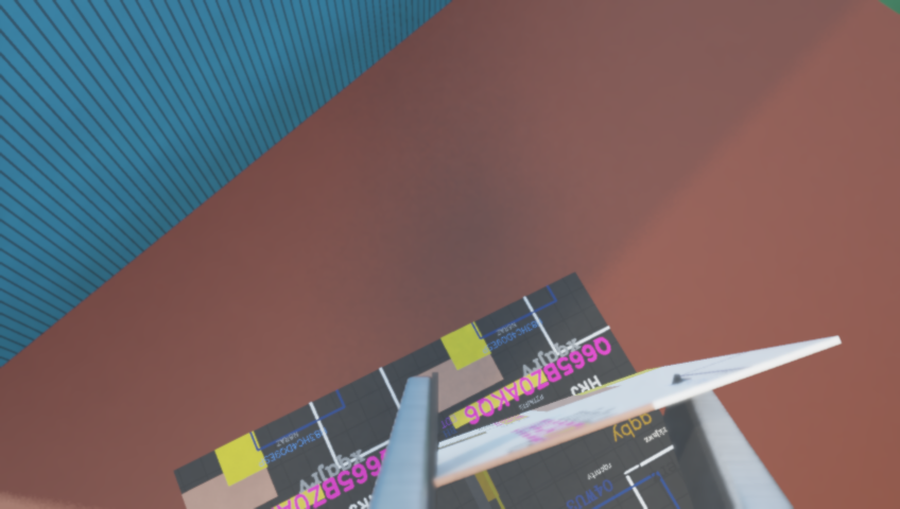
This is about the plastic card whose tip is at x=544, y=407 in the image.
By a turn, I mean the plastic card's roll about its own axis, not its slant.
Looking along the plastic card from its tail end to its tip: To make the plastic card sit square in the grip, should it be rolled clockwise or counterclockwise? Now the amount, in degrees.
clockwise, 19.1°
